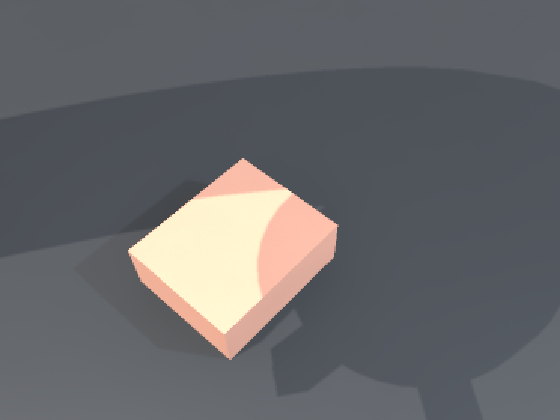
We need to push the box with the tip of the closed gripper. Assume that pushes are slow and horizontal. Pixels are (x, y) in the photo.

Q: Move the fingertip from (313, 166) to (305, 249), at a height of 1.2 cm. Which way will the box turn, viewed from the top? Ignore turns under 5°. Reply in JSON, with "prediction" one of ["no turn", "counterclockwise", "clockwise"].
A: {"prediction": "clockwise"}
